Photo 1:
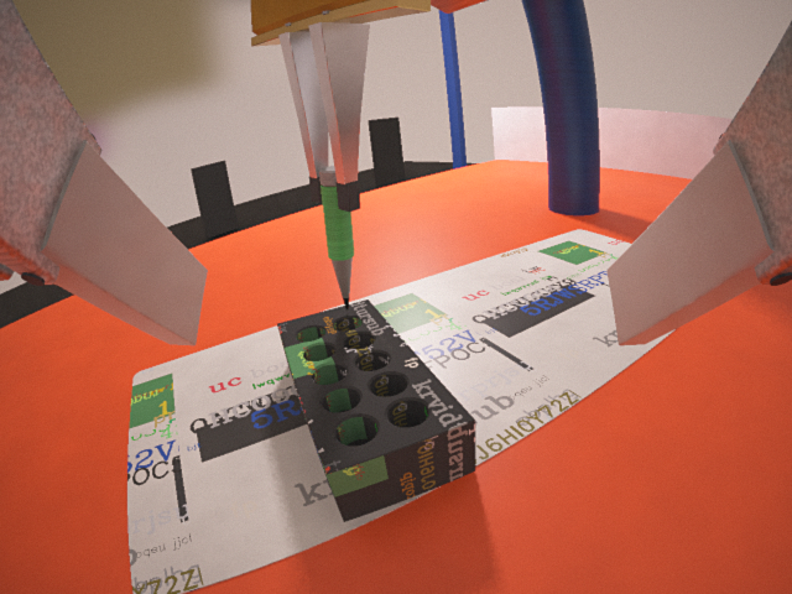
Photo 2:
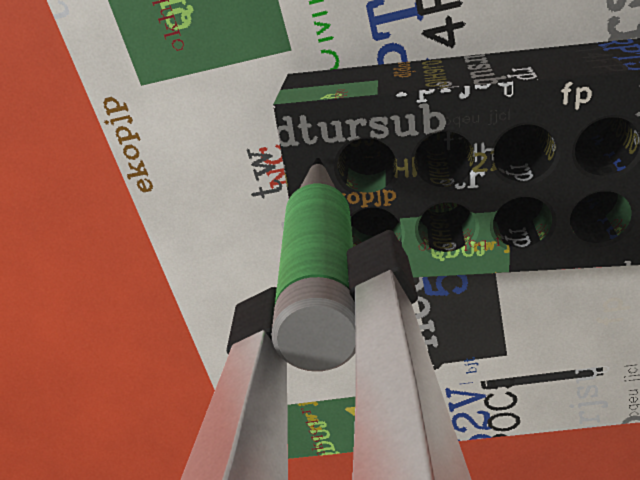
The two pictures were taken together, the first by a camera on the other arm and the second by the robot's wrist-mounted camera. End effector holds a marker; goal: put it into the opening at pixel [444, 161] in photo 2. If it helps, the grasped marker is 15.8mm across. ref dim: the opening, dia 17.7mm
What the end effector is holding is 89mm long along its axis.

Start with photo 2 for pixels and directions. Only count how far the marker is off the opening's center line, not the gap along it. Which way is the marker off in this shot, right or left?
It's off to the left.
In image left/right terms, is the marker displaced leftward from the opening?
Yes
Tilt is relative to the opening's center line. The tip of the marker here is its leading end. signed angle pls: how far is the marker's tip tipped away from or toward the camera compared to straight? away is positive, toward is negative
+3°
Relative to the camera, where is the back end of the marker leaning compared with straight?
Toward the camera
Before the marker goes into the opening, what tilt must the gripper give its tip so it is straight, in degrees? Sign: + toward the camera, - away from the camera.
+3°
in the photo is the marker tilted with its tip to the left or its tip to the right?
left
